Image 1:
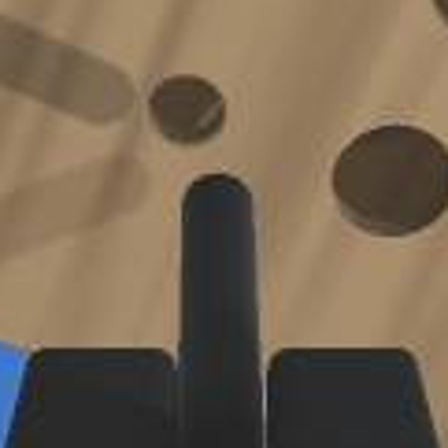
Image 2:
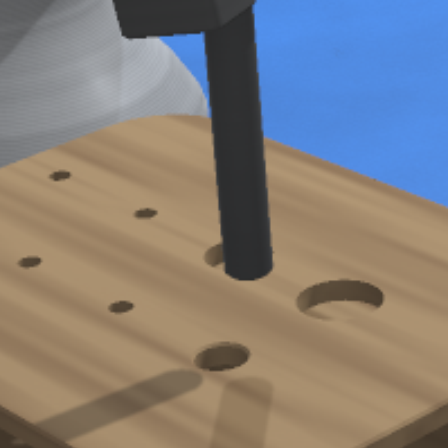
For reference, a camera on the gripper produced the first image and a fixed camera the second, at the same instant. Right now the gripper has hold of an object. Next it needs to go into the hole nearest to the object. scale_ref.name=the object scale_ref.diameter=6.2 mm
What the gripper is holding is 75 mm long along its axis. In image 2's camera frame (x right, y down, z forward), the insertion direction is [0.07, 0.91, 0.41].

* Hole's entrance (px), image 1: x=184, y=111
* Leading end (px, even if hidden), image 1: x=217, y=202
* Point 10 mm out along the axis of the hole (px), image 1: x=183, y=160
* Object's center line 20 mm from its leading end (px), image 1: x=219, y=322
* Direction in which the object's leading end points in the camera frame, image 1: [-0.01, -0.44, 0.90]
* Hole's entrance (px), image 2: x=220, y=356
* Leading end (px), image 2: x=249, y=271
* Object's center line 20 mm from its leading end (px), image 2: x=236, y=123
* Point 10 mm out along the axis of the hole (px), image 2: x=214, y=285
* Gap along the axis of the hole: 11.2 mm
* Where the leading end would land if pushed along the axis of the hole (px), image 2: x=255, y=350
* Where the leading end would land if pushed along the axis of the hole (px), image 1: x=216, y=145

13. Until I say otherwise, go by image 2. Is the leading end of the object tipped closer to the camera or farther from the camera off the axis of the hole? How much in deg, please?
0°

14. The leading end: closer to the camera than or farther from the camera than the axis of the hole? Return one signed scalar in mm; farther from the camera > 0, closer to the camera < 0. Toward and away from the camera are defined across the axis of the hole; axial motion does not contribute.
0.7

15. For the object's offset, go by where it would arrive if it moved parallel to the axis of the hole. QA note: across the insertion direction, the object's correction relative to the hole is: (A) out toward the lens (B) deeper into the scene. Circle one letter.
A

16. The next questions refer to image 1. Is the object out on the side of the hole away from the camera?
Yes

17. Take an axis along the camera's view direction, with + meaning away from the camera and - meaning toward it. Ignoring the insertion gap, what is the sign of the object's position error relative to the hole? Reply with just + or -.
+
